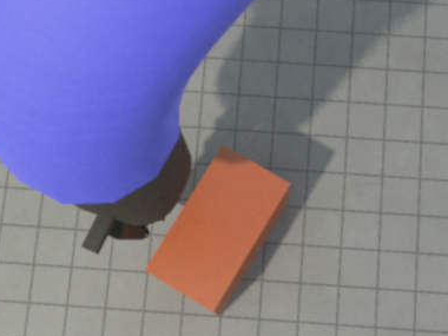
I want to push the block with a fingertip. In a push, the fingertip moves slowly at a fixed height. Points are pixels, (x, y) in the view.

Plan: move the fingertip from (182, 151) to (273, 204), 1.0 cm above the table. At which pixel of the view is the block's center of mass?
(221, 233)

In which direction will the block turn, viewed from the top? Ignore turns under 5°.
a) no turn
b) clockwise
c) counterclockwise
b
